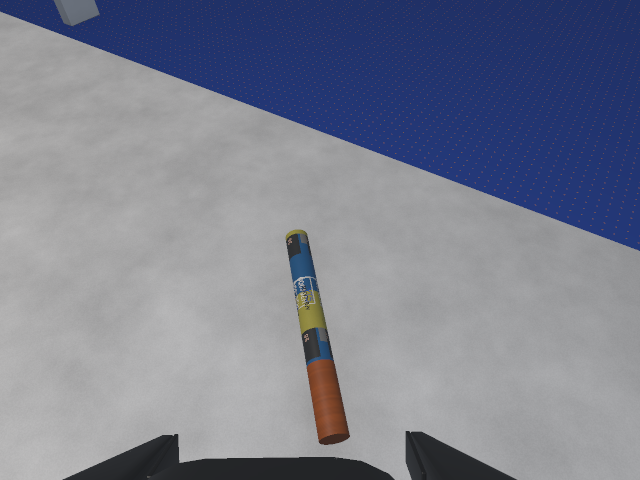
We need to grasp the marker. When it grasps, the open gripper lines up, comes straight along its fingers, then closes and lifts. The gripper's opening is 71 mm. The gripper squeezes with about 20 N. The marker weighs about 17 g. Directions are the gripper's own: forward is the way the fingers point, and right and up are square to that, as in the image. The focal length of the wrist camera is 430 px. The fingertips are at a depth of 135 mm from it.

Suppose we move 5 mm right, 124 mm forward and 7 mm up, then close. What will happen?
It's held firmly, and lifts cleanly.

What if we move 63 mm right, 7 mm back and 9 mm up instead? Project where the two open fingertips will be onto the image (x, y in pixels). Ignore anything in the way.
[383, 430] and [623, 427]

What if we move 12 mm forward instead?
[190, 430] and [398, 427]
